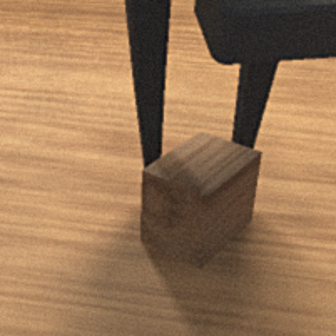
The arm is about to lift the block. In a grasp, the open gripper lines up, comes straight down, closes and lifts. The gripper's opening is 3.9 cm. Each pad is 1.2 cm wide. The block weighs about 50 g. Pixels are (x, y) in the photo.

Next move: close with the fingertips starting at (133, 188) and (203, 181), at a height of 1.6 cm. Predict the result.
A finger hits the block on the way in.
